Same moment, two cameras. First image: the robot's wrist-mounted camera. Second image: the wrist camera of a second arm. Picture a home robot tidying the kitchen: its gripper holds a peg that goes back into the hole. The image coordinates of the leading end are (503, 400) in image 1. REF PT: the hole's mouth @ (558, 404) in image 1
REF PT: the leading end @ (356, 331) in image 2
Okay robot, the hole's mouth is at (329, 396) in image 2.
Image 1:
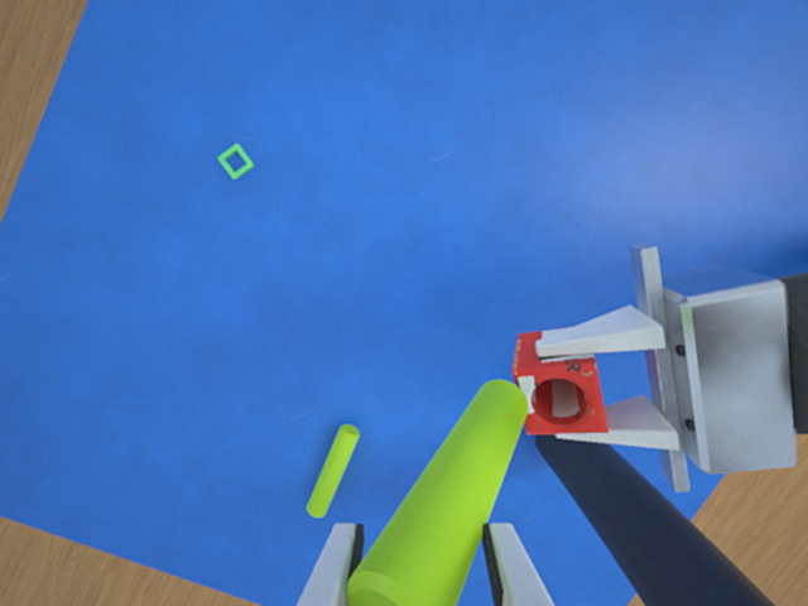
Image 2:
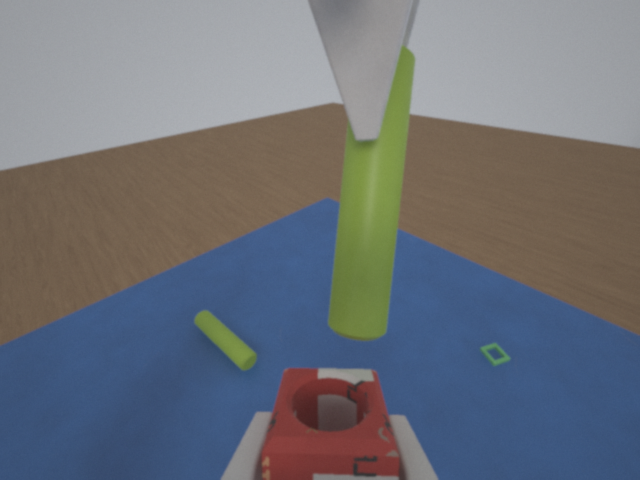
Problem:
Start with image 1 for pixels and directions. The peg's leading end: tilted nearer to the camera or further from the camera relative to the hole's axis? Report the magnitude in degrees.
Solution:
further, 4°
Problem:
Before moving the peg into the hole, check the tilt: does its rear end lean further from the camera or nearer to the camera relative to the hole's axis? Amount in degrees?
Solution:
nearer, 4°
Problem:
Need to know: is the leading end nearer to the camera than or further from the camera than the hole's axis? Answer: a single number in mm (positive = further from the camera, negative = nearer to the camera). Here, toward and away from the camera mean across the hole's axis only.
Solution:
-4.4
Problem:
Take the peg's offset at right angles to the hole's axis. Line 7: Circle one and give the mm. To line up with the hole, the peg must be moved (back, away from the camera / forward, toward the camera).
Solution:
Back, away from the camera, 4.4 mm
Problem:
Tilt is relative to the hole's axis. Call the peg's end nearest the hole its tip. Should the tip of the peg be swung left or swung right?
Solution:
It should be swung left.
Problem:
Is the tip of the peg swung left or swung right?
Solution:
It's swung right.
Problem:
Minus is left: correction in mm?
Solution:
23.1 mm
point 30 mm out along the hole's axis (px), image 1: (561, 447)
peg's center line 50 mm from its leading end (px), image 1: (466, 470)
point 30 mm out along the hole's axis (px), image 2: (329, 303)
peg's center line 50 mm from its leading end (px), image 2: (369, 198)
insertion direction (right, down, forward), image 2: [0.00, 0.99, 0.14]
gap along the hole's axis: 11.2 mm
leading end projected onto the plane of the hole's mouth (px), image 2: (355, 359)
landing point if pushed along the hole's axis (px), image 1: (505, 388)
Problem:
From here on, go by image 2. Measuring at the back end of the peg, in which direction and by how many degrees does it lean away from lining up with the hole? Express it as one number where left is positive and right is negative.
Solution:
-5°
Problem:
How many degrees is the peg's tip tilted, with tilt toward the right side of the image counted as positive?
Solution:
-5°
